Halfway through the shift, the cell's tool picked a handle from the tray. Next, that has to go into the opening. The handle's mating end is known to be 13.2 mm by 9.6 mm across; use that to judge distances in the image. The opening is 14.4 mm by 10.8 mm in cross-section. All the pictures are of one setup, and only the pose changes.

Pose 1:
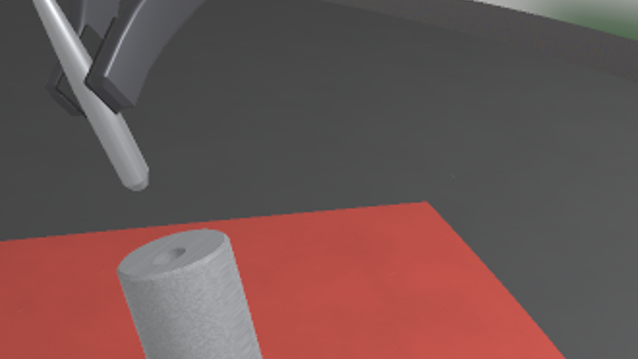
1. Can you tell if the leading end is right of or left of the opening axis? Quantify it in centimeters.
left, 0.2 cm
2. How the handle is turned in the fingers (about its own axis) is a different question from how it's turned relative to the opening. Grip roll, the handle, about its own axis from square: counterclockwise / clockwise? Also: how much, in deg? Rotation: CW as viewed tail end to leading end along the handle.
counterclockwise, 31 degrees
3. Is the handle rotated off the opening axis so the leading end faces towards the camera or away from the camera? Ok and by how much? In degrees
away, 14 degrees
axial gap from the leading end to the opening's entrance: 2.9 cm

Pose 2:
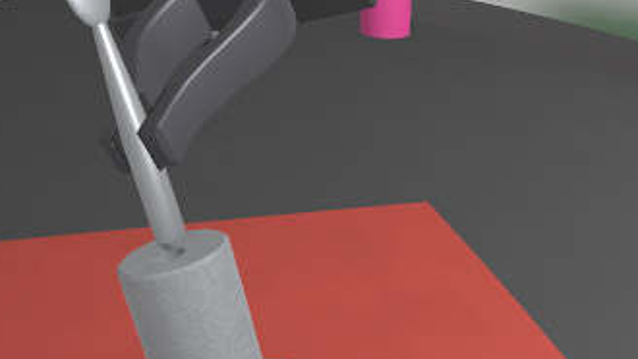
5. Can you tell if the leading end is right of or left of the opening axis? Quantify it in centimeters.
right, 0.3 cm
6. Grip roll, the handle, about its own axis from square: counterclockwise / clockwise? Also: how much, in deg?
0 degrees
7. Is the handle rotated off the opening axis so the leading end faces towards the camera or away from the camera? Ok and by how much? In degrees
towards, 2 degrees
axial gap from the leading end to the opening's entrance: 0.2 cm

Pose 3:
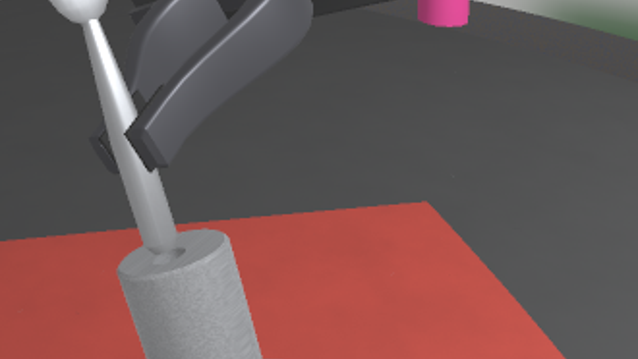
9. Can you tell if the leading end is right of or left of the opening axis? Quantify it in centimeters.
left, 0.1 cm
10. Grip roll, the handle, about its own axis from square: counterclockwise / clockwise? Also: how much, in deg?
clockwise, 15 degrees
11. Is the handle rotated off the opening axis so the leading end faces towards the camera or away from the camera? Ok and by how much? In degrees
0 degrees
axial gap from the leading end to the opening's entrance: 0.4 cm

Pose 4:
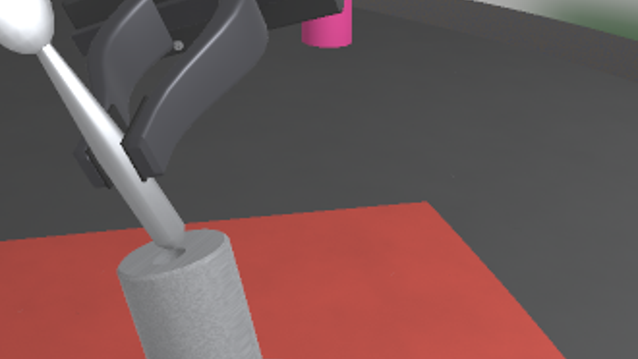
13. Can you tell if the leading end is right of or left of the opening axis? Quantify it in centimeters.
right, 0.4 cm
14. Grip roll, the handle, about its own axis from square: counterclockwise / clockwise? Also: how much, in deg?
clockwise, 25 degrees
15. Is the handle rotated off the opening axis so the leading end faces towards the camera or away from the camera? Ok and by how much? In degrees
away, 7 degrees
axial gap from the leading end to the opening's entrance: 0.4 cm

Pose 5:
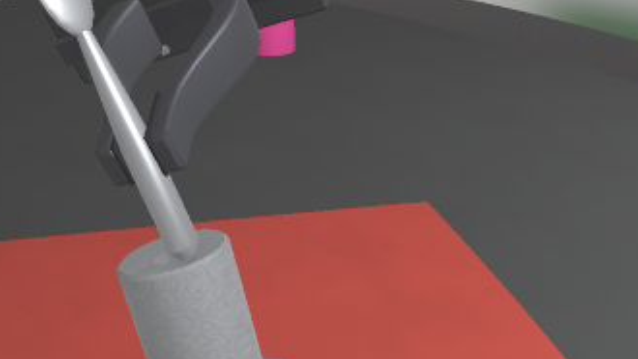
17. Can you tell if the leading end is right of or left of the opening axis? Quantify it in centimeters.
right, 0.7 cm
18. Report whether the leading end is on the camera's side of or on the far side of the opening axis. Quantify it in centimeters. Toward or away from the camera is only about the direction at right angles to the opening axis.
camera's side, 1.0 cm
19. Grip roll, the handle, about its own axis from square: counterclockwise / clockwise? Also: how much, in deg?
clockwise, 13 degrees
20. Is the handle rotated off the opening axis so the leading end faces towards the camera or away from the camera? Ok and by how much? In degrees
towards, 3 degrees
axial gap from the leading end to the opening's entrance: 0.2 cm

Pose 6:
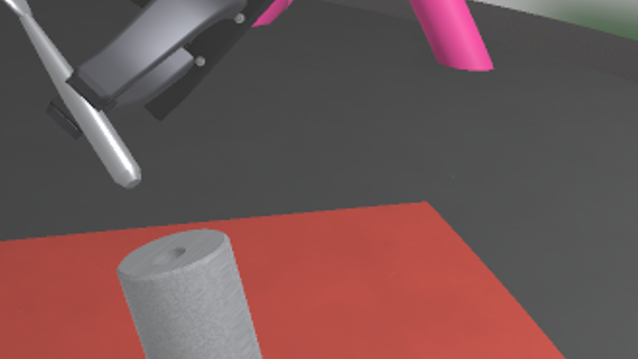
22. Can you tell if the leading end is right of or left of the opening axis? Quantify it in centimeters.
left, 0.4 cm
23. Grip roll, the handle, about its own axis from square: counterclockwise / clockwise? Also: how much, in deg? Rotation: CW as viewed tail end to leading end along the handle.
counterclockwise, 28 degrees
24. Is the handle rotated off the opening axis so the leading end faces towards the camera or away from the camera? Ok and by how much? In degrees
towards, 29 degrees
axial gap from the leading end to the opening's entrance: 2.8 cm

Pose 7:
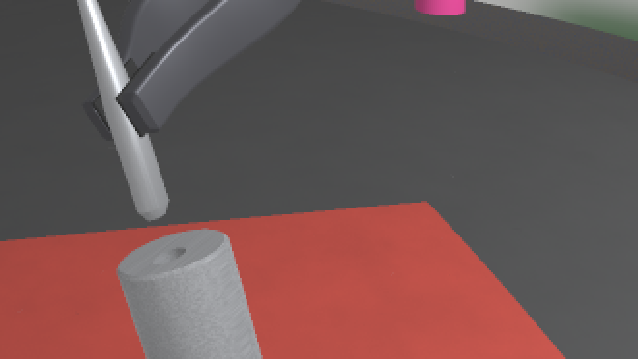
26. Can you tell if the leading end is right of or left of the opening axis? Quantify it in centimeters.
0.0 cm
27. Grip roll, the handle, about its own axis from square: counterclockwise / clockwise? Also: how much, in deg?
0 degrees
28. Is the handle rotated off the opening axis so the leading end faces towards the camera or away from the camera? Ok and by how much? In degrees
0 degrees
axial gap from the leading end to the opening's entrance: 1.6 cm

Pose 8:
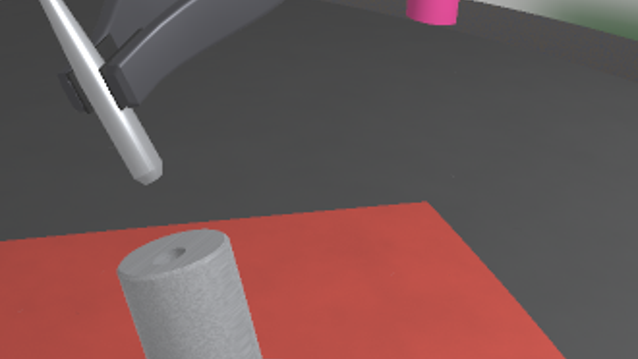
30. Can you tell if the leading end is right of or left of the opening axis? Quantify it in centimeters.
right, 0.3 cm
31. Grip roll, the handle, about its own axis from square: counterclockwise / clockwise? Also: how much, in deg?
counterclockwise, 9 degrees
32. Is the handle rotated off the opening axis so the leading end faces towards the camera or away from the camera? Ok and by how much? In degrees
towards, 4 degrees
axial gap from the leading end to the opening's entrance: 2.8 cm
